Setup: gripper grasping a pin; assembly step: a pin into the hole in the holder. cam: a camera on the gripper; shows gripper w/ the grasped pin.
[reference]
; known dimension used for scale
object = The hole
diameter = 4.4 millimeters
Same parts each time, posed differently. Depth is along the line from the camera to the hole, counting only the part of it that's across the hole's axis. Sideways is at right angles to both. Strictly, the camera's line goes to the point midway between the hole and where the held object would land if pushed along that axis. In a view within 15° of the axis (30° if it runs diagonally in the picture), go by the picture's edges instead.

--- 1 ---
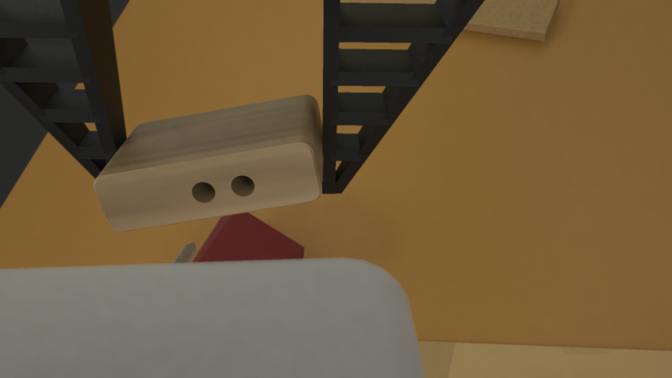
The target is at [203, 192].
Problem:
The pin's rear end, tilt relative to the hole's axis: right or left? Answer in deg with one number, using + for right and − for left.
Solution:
-5.0
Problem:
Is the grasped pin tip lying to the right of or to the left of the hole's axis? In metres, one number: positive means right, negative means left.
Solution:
0.0018
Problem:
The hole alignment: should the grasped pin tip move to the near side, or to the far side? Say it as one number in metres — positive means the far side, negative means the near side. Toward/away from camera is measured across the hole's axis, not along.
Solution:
-0.0038
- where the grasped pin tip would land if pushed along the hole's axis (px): [206, 211]
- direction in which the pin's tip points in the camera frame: [0.01, -0.28, 0.96]

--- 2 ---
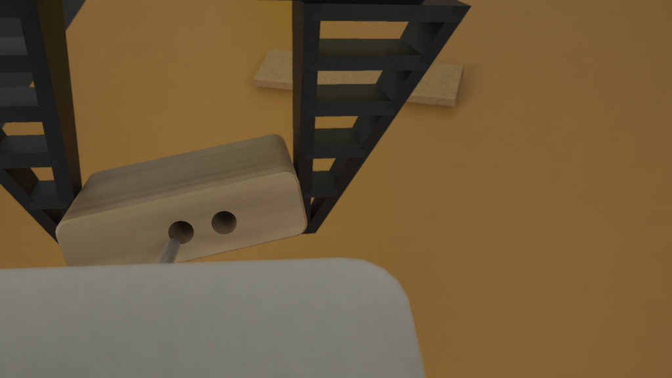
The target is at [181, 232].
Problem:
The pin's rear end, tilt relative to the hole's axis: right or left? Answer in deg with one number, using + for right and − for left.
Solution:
-5.3
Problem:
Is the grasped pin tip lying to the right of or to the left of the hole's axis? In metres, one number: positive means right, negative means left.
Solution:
-0.0006
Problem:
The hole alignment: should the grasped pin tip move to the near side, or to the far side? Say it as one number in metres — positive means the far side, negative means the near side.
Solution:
-0.0009
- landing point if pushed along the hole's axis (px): [177, 236]
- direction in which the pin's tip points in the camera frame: [-0.07, -0.33, 0.94]

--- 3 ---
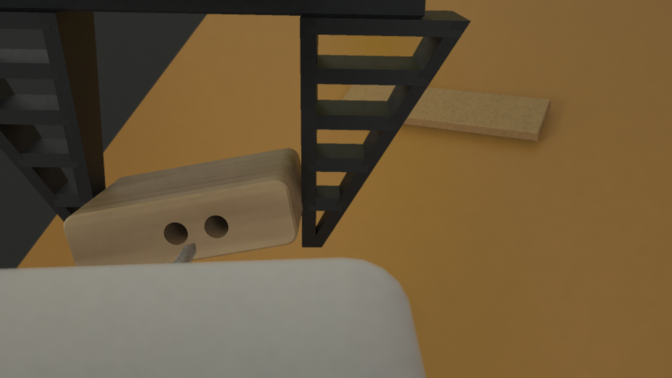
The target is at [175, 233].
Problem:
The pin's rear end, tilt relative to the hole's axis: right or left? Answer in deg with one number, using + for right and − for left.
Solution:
0.0
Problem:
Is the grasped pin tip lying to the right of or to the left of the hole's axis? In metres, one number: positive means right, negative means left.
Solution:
0.0044
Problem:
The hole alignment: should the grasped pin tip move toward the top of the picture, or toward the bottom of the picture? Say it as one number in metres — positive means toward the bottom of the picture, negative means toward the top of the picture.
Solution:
-0.0001
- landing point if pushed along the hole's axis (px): [200, 234]
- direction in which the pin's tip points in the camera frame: [0.01, -0.27, 0.96]

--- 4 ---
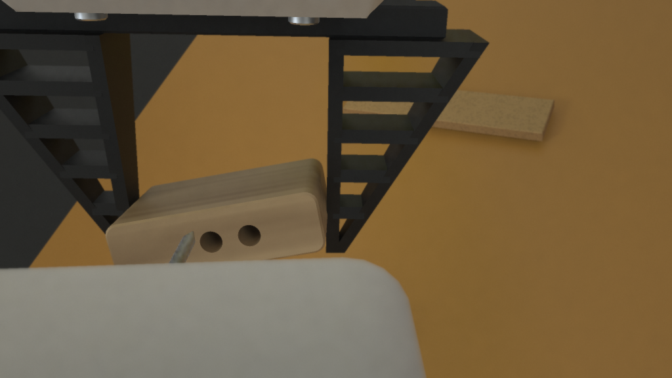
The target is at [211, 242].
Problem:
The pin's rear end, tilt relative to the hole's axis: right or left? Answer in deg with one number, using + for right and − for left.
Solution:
2.8
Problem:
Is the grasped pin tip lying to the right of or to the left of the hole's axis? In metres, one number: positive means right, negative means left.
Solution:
-0.0037
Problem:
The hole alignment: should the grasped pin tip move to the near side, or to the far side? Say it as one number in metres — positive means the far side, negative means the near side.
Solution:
0.0051
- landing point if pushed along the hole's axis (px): [206, 211]
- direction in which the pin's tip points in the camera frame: [0.01, -0.37, 0.93]

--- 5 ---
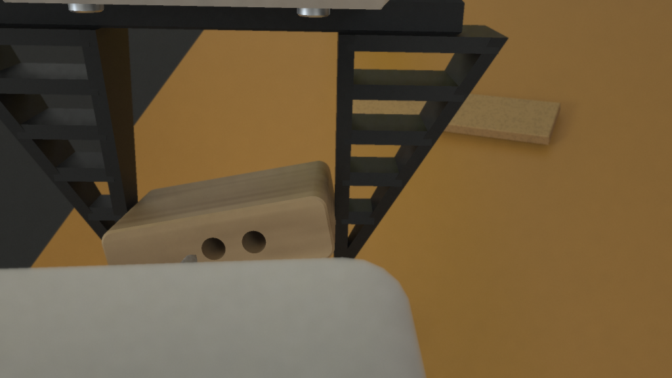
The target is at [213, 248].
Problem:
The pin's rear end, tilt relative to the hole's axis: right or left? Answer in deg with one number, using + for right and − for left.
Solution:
-3.4
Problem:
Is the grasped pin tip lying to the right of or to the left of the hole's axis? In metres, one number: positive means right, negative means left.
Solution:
-0.0022
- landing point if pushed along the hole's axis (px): [201, 245]
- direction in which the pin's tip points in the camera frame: [0.01, -0.17, 0.98]

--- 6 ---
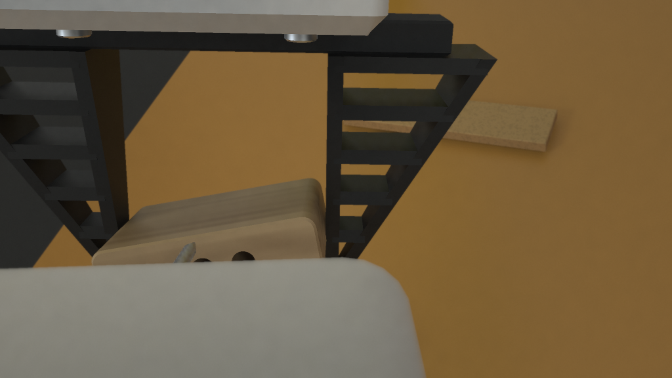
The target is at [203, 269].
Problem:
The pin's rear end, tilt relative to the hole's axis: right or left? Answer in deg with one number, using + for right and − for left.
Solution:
0.0
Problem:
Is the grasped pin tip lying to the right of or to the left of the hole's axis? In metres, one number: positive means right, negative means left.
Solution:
-0.0037
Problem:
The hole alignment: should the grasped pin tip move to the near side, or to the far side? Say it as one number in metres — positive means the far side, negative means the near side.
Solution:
0.0054
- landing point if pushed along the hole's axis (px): [198, 235]
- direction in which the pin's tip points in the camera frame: [0.01, -0.28, 0.96]
